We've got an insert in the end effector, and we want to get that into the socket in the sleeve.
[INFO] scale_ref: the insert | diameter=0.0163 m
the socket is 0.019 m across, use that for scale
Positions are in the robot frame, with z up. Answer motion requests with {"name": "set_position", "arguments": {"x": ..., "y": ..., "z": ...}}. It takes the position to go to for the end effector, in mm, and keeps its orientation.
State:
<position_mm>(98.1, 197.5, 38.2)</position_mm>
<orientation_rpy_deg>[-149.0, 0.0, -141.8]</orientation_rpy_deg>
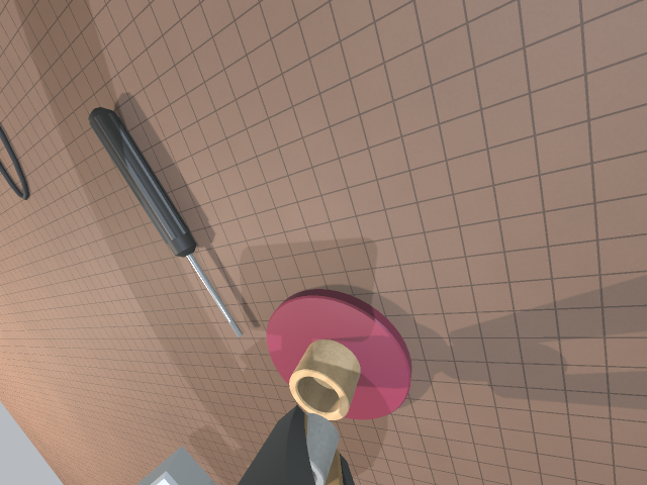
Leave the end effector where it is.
{"name": "set_position", "arguments": {"x": 98.1, "y": 197.5, "z": 38.2}}
